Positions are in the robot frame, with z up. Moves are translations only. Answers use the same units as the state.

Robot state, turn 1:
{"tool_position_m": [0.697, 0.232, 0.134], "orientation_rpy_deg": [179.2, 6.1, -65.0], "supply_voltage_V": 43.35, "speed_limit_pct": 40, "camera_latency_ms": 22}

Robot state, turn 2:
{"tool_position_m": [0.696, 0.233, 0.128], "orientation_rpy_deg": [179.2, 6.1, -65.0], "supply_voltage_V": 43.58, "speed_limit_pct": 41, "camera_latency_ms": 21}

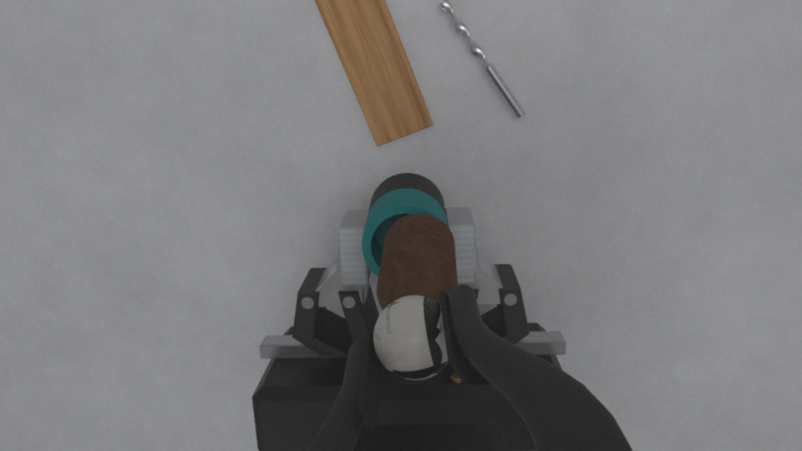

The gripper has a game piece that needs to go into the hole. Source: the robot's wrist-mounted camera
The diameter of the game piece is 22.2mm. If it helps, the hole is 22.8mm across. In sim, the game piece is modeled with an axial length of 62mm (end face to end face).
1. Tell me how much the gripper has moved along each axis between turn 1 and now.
[-0.001, 0.001, -0.006]

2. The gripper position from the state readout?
[0.696, 0.233, 0.128]
